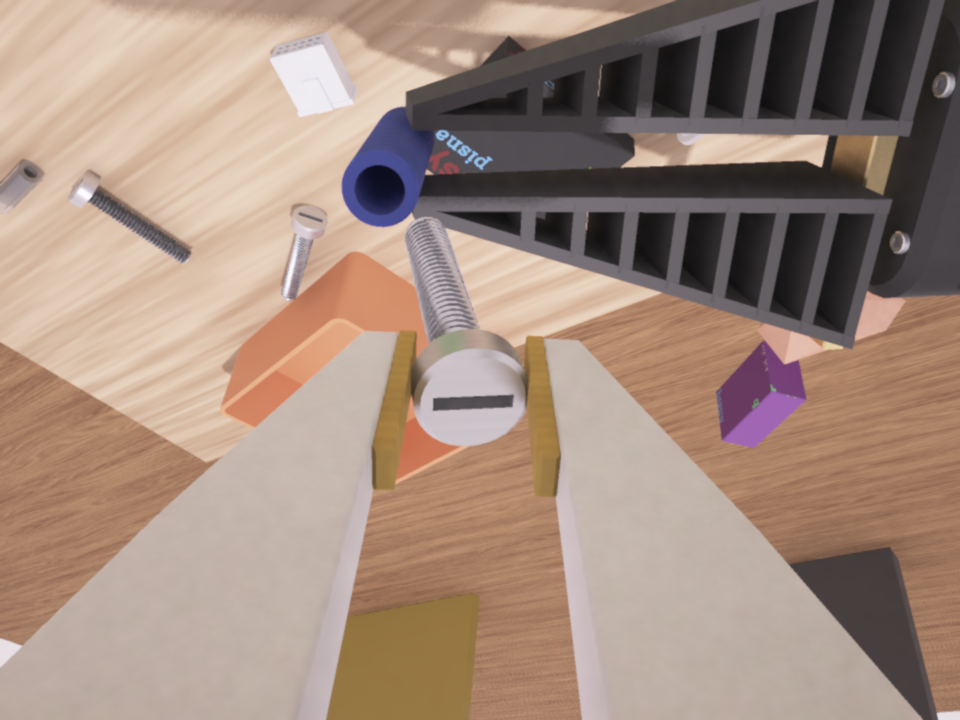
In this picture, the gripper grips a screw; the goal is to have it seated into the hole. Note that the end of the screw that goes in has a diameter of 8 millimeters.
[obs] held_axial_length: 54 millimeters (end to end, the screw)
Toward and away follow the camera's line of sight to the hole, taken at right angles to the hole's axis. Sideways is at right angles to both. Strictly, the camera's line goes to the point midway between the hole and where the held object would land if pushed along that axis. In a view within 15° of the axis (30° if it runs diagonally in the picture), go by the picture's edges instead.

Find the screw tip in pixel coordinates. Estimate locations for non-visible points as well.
x=425, y=235
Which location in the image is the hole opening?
x=379, y=190
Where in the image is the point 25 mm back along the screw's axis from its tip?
x=443, y=298
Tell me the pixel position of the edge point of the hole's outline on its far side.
x=372, y=213
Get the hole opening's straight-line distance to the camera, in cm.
14.9 cm
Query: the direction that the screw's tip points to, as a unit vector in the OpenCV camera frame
[-0.17, -0.53, 0.83]
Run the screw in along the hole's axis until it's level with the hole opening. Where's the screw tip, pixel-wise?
x=426, y=234
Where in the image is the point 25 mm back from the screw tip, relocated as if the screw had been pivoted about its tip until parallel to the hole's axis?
x=414, y=284
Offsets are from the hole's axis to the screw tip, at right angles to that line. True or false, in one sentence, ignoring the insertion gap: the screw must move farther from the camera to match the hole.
False, it must not move farther from the camera.
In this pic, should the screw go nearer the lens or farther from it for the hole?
Nearer
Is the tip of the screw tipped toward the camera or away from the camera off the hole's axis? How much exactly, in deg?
2 degrees toward
